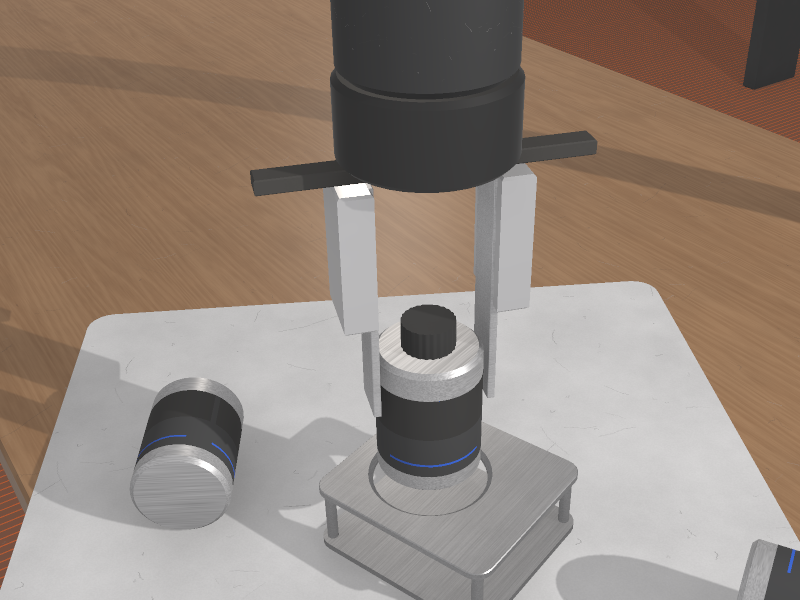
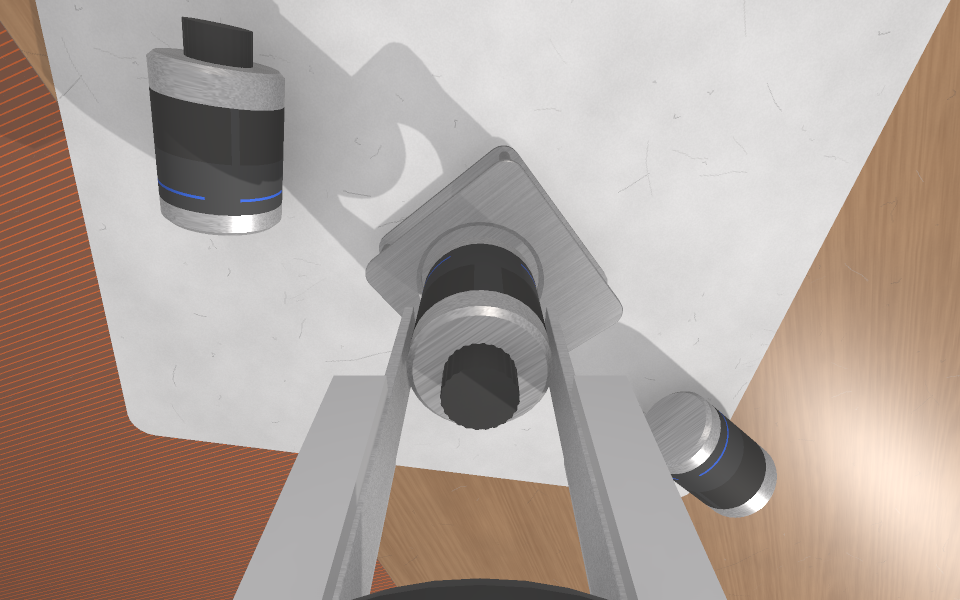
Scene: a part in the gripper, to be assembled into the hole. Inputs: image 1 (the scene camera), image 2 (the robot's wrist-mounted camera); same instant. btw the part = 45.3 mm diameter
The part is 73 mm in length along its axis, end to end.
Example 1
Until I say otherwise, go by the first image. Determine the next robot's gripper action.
It's lined up and straight, so slide it straight in.
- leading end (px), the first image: (428, 457)
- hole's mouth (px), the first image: (430, 471)
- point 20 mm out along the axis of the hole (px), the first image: (429, 436)
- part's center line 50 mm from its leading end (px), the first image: (428, 365)
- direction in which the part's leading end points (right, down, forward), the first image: [0.02, 0.84, 0.53]
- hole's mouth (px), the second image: (480, 283)
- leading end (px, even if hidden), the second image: (479, 286)
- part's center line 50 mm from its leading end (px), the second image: (479, 353)
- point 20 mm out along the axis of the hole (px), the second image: (479, 304)
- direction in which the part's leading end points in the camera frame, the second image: [0.00, -0.46, 0.89]
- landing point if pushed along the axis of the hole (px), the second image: (480, 279)
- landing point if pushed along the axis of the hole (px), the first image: (429, 469)
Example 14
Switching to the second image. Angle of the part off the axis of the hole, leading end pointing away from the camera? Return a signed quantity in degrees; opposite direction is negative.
0
